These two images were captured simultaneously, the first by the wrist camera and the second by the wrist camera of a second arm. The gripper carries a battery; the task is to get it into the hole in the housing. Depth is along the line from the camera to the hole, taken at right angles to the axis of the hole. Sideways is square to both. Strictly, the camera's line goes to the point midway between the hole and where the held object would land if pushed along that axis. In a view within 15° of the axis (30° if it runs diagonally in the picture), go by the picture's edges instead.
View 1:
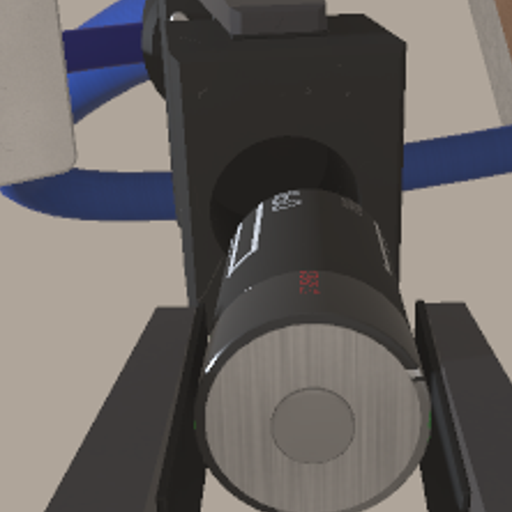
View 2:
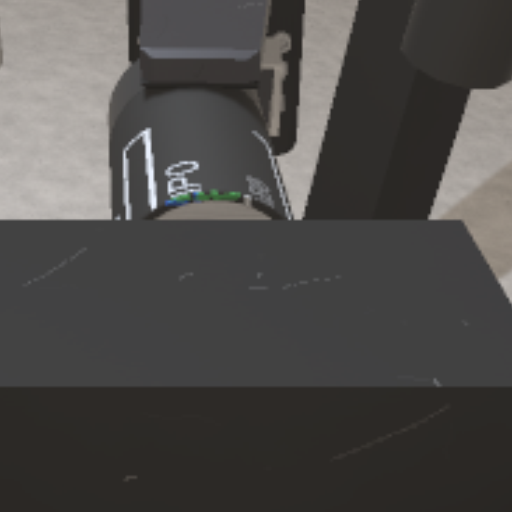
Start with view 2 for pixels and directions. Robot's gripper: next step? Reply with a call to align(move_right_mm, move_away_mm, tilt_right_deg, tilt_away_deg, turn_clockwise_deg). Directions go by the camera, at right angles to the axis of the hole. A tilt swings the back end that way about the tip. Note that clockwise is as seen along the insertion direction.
align(-0.1, 0.2, 4, 9, 0)

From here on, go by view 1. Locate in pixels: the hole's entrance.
(286, 209)

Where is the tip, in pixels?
(308, 266)

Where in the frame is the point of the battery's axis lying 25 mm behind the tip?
(310, 329)

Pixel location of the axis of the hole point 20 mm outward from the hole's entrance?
(304, 251)

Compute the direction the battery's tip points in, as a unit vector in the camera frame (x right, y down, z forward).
[-0.02, -0.34, 0.94]

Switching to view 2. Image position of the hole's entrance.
(212, 372)

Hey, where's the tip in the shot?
(210, 276)

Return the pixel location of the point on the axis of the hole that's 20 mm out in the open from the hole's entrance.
(210, 296)

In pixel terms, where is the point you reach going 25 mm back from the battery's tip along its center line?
(195, 186)

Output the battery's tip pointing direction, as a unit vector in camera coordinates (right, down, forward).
[0.08, 0.59, -0.80]

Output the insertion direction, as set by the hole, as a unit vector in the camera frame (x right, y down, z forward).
[0.00, 0.46, -0.89]

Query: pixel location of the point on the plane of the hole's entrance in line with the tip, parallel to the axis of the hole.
(213, 370)

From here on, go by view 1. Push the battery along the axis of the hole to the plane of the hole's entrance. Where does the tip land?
(285, 210)
